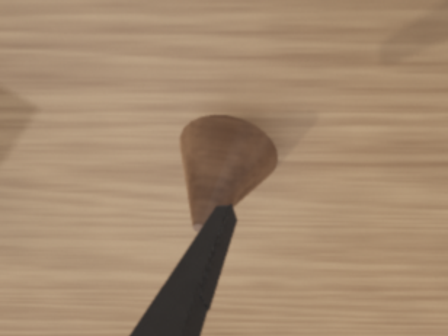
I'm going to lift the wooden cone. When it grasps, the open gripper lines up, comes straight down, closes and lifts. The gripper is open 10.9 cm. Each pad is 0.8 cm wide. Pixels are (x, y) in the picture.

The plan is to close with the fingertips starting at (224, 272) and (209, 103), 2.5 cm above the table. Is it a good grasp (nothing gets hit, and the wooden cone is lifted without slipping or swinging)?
Yes.
